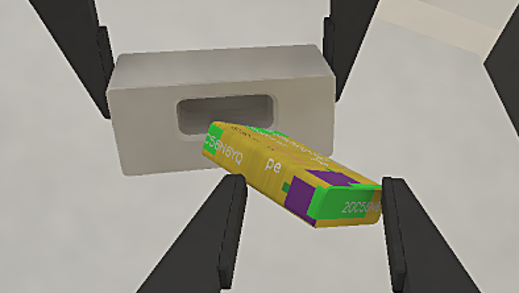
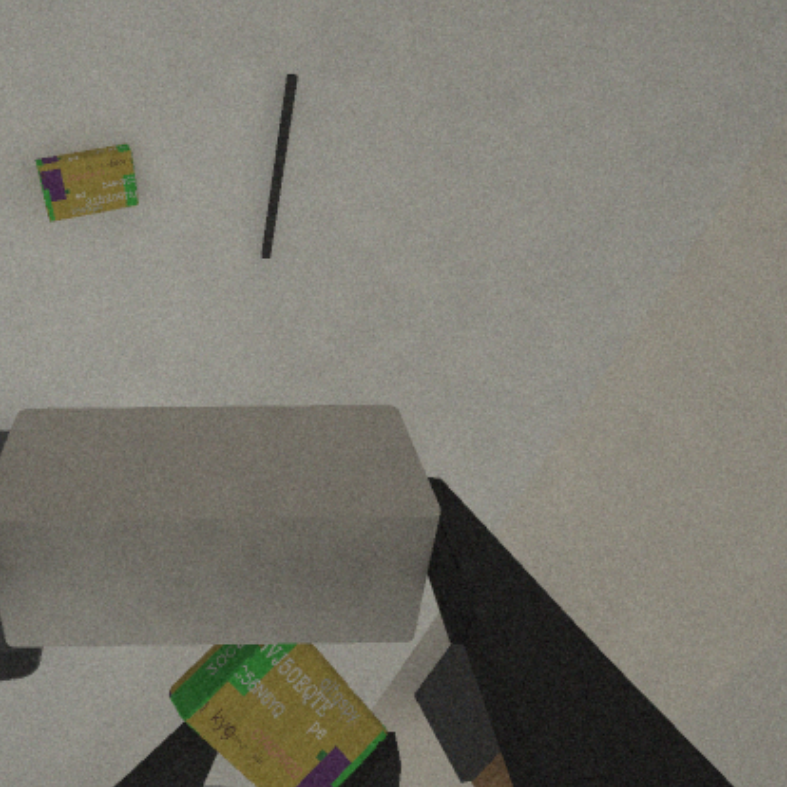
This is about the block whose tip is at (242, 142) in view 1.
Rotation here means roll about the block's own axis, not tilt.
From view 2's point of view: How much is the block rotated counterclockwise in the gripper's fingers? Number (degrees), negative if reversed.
+27
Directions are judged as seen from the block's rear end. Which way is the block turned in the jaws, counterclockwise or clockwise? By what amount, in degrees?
Clockwise, 27°
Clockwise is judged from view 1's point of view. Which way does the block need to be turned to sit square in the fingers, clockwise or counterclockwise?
Counterclockwise
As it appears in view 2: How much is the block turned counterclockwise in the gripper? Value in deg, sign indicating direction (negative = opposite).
+27
